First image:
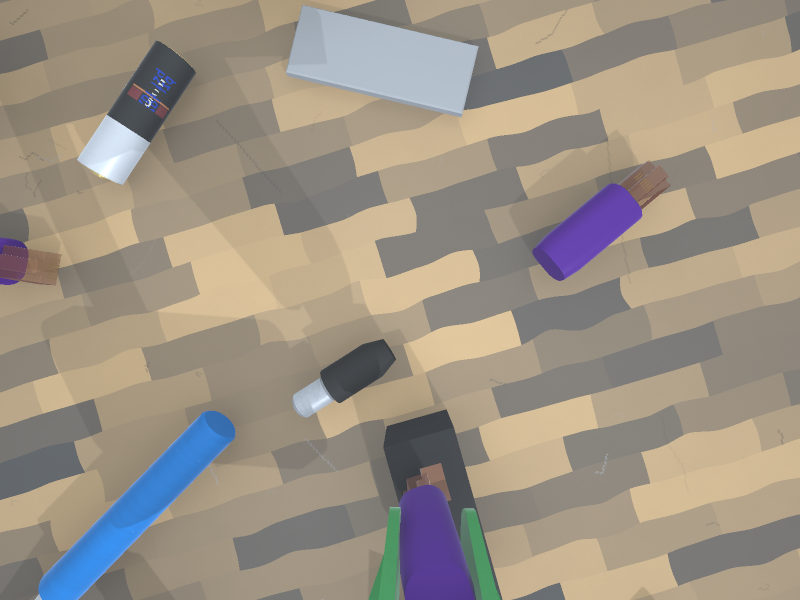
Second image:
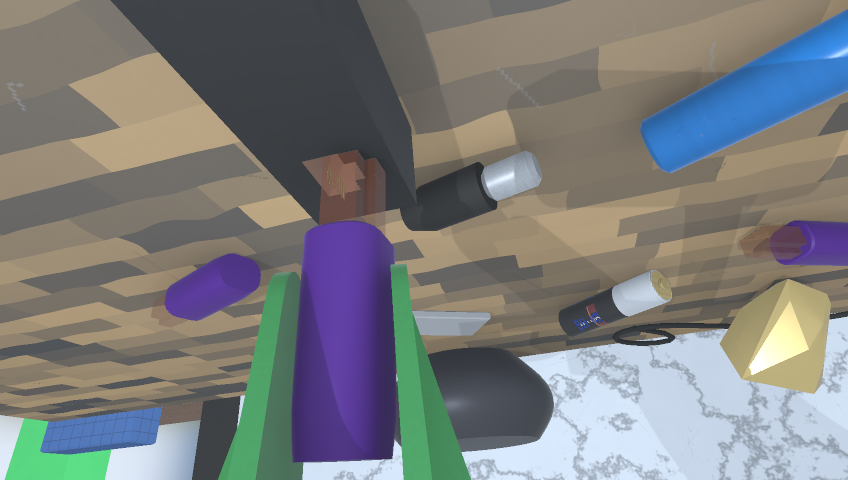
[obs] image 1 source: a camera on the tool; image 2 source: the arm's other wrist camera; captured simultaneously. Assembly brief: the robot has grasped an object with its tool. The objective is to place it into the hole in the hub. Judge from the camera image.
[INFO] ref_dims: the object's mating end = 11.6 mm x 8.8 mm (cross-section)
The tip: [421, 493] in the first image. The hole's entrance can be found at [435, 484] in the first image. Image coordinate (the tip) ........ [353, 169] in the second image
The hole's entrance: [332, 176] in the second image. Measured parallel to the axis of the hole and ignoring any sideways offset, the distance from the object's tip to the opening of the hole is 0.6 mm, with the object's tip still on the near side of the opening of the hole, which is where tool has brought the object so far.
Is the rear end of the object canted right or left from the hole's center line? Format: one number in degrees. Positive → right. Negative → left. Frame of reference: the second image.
-1.3

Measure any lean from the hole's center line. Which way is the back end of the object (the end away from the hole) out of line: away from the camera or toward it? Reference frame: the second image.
Away from the camera

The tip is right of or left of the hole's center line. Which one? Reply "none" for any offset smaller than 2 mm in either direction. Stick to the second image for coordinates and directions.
right

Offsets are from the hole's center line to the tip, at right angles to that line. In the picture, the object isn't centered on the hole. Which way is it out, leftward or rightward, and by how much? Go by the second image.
Rightward, 3.8 mm

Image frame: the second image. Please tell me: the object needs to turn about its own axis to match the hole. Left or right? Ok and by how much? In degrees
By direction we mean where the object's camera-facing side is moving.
right, 1.5°

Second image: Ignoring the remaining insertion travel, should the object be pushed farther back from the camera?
Yes.

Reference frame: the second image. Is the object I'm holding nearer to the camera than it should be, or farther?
It's nearer than it should be.
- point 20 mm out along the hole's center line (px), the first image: [441, 519]
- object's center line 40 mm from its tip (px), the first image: [436, 573]
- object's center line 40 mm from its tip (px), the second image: [346, 389]
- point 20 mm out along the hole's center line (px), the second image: [330, 269]
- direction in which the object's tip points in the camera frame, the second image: [-0.04, -0.90, 0.43]
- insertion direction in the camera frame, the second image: [-0.07, -0.87, 0.48]
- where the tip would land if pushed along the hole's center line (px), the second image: [353, 167]
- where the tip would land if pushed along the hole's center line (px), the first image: [421, 492]
